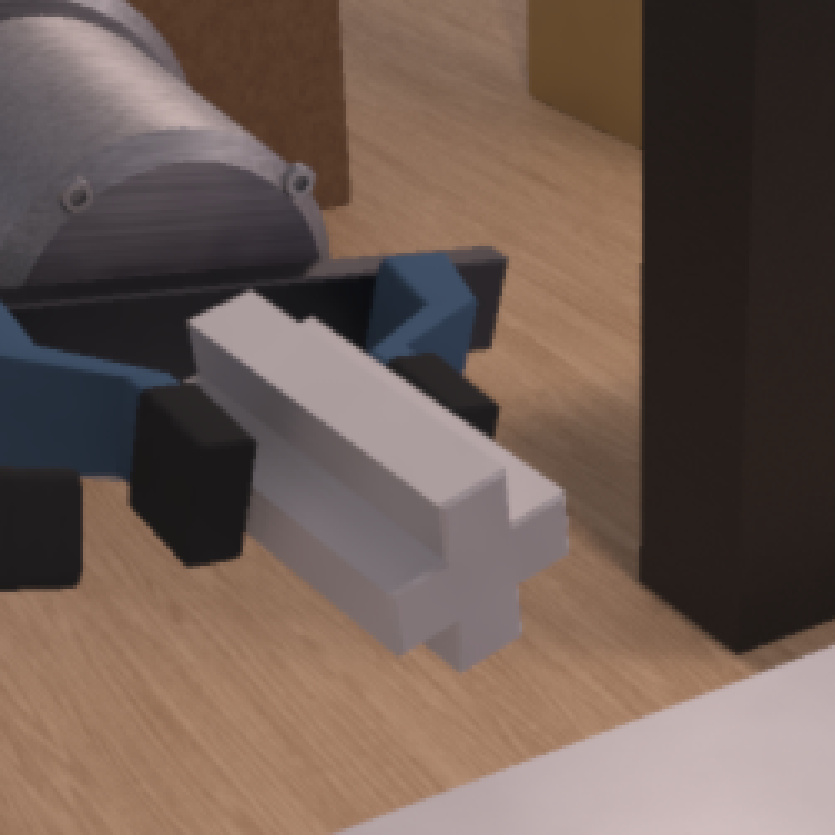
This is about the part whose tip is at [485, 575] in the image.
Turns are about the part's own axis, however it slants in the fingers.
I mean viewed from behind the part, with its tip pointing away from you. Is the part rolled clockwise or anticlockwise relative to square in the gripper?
clockwise
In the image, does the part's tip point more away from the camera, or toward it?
toward
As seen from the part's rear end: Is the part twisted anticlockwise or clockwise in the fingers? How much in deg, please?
18 degrees clockwise
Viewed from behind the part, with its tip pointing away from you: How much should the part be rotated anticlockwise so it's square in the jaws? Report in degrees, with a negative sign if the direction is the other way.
18
